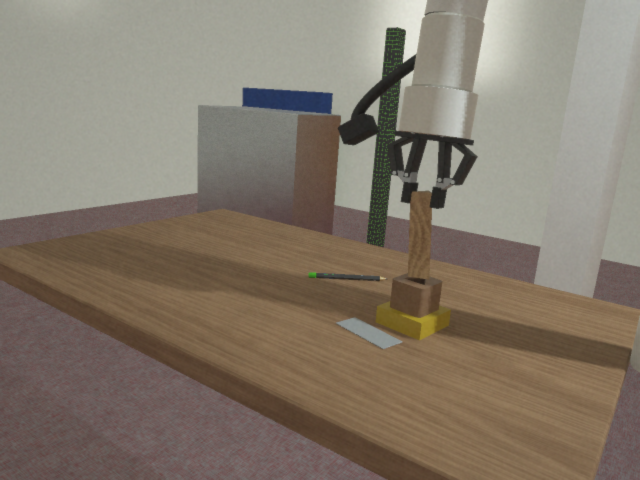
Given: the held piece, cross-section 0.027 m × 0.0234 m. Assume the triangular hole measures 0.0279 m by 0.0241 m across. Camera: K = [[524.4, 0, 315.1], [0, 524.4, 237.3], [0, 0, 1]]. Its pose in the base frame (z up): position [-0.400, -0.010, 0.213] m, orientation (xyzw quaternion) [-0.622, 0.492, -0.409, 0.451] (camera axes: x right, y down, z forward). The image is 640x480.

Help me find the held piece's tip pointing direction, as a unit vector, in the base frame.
[-0.06, -0.08, -1.00]
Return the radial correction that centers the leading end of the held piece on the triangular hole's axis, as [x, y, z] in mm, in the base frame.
[-4.3, 3.2, 0.0]
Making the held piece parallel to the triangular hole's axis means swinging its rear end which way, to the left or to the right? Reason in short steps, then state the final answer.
Tip at [420, 276]
50 mm back along its center line: [422, 235]
If it were straight, that would be at [425, 236]
The difference has a component of 3.6 px to the left
At about 0.87 px/mm, that's 3.6 / 0.87 = 4.1 mm
Its rear end leans asin(4.1 / 50) = 5° that way, so its tip points to the right
=> right
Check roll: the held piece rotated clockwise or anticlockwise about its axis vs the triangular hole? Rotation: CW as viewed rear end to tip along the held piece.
anticlockwise
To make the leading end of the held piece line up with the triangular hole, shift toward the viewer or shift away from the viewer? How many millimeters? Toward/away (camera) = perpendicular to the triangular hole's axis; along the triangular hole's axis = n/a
Hard to tell from this view: somewhere between 6.0 mm toward and 10.0 mm away. A closer look or another angle would help.
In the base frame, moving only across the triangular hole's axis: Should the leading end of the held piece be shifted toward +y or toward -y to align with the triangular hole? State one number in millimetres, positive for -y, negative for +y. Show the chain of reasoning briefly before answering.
Move to the right ≈ -3.0 mm, along [-0.04, -1.00, 0.00]
Move away from the viewer ≈ -4.4 mm, along [1.00, -0.04, 0.00]
y: -3.0 × -1.0 + -4.4 × -0.04 = 3.2 mm
=> -3.2
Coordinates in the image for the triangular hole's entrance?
[417, 280]
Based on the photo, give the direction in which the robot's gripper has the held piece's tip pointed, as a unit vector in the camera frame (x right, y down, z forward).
[0.00, 0.98, 0.19]
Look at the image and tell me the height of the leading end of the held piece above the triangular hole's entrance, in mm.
3.3 mm
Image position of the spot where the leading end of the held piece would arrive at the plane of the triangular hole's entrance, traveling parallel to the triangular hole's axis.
[420, 279]
